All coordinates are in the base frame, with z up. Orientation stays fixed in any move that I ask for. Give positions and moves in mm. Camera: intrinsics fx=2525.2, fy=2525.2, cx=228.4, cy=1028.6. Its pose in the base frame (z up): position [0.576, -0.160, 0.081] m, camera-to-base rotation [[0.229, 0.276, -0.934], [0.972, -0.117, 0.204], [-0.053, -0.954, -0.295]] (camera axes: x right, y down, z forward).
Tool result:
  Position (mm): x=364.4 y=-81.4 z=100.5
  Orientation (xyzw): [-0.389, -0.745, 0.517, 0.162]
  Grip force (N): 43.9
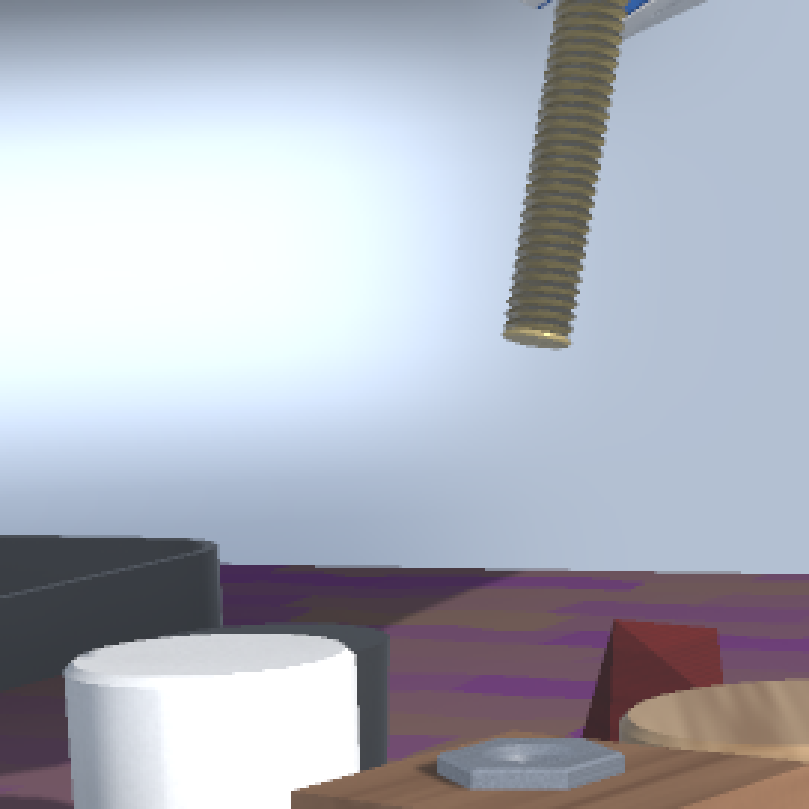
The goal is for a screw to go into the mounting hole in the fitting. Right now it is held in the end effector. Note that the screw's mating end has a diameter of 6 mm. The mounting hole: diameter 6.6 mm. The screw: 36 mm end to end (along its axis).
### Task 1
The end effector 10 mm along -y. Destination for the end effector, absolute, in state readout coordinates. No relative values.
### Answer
x=364.4 y=-91.4 z=100.5
